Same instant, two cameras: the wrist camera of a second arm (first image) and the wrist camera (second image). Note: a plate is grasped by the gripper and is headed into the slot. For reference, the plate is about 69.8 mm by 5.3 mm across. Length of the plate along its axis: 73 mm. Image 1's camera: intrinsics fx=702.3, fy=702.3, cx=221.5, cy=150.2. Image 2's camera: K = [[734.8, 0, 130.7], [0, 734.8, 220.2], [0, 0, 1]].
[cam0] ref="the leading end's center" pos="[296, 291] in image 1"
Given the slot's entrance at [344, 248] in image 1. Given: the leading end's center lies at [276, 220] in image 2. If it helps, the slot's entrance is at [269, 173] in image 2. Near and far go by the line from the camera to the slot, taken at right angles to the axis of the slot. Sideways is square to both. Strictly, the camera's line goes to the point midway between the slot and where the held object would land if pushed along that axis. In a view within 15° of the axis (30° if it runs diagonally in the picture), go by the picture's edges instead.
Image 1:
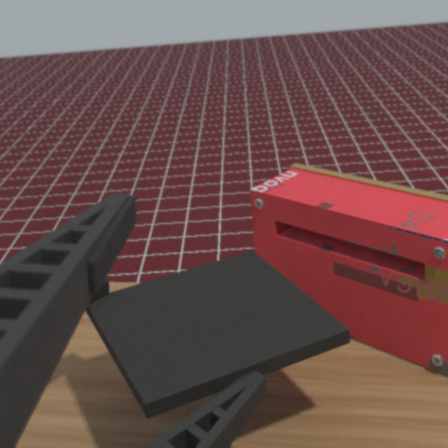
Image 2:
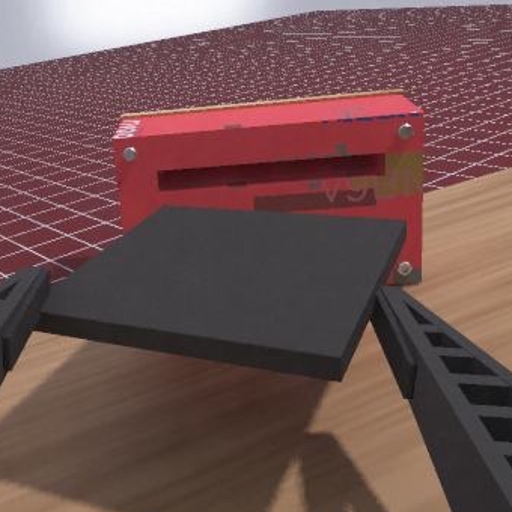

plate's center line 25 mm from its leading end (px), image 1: [237, 310]
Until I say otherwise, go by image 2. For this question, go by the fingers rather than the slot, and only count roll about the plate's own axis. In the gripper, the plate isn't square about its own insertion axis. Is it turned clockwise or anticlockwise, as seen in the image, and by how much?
anticlockwise, 7°
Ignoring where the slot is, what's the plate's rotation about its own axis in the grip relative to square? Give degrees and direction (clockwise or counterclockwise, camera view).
7° counterclockwise
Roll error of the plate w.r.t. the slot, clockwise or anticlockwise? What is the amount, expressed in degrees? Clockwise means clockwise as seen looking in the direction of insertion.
0°
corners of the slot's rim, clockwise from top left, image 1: [274, 220], [425, 263], [425, 281], [275, 235]
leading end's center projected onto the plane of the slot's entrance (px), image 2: [269, 187]
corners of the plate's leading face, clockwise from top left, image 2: [164, 204], [406, 219], [406, 238], [165, 221]
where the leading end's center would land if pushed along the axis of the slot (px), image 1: [343, 258]
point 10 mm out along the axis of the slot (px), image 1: [329, 257]
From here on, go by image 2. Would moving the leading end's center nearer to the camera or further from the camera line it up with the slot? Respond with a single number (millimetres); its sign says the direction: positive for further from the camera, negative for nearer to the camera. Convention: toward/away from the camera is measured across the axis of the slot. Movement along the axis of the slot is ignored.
-4.7
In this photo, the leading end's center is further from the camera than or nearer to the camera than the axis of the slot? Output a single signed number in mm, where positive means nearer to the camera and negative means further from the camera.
-4.7
